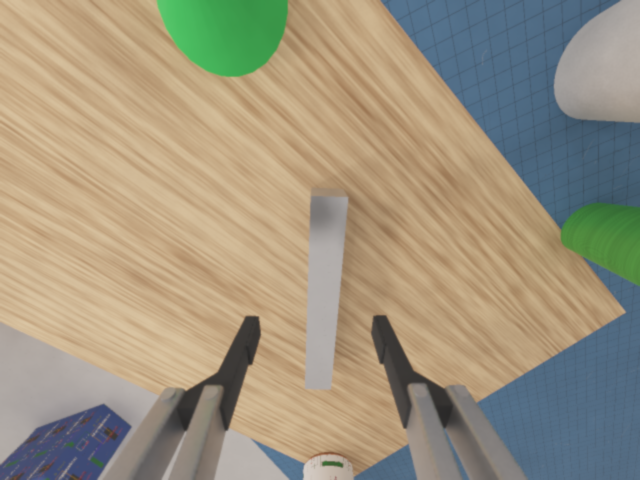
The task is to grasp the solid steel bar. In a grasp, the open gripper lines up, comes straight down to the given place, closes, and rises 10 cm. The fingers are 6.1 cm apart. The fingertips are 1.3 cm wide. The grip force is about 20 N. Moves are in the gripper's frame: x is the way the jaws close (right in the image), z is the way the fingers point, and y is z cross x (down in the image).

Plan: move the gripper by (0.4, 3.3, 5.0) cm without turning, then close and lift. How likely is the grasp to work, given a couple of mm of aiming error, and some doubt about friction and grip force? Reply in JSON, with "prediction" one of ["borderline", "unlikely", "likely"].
{"prediction": "borderline"}
